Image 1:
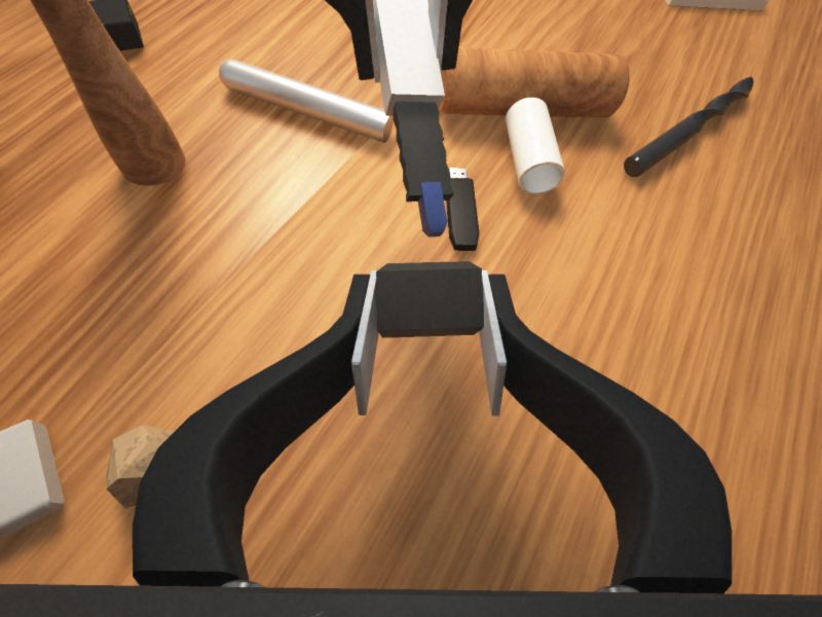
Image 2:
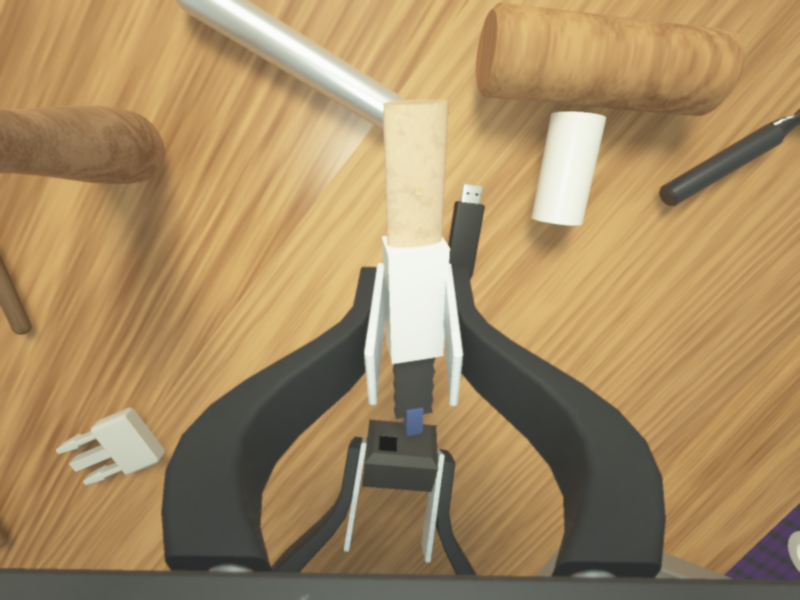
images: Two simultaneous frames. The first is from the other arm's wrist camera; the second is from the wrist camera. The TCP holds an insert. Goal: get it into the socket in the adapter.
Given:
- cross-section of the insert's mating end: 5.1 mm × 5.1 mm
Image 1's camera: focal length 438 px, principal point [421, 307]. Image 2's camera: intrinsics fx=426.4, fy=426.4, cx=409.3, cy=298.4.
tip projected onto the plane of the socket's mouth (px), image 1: [437, 266]
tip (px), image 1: [436, 234]
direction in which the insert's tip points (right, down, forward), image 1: [0.15, 0.97, -0.17]
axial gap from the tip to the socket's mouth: 8.0 mm
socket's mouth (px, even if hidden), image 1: [407, 267]
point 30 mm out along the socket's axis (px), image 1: [403, 153]
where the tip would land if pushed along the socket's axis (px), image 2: [410, 446]
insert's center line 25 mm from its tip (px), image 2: [413, 376]

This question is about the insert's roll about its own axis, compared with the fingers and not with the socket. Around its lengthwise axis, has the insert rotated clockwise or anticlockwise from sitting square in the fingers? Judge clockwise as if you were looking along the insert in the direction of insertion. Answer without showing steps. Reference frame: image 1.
anticlockwise

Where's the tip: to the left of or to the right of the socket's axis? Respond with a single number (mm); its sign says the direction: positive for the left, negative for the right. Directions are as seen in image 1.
-7.4

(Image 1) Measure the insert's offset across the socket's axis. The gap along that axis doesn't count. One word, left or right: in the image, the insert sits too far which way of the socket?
right
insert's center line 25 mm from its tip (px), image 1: [420, 142]
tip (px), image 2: [413, 431]

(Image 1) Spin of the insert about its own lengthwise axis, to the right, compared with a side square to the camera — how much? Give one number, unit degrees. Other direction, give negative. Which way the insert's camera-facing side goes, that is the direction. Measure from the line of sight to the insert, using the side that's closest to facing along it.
20

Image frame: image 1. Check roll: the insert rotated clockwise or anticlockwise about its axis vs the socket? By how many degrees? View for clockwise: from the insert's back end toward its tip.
13° anticlockwise
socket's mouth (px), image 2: [388, 443]

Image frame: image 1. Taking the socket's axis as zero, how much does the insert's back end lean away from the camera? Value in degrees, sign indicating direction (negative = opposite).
0
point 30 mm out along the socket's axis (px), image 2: [397, 380]
